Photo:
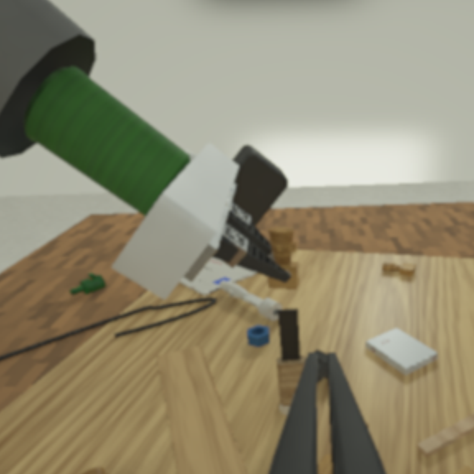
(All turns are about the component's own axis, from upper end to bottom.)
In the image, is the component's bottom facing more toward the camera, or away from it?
away

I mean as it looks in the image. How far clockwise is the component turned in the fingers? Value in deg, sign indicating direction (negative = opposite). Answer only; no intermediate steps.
16
